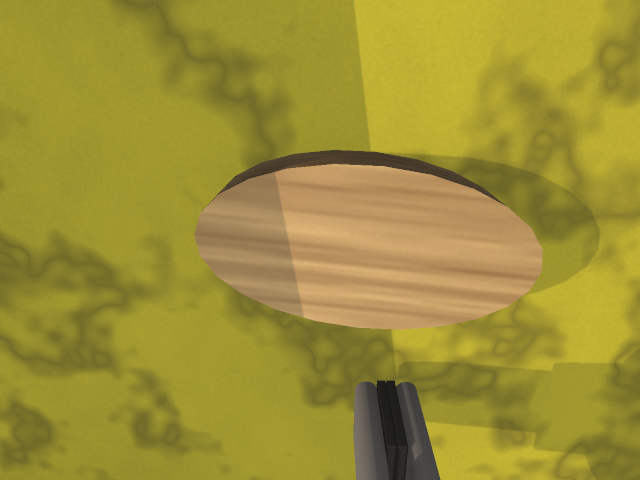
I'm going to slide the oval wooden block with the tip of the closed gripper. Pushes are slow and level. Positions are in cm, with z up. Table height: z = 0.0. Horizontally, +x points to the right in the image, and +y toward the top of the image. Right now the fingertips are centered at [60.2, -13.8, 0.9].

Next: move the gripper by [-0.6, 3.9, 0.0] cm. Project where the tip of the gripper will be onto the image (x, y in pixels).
[367, 277]

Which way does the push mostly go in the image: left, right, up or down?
up

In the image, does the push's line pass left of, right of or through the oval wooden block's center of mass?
Through it

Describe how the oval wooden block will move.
It slides along with almost no turn.

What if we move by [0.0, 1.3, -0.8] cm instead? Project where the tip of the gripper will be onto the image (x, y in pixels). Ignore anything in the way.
[382, 351]

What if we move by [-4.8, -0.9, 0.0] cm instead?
[208, 432]

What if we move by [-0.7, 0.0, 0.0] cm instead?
[357, 410]
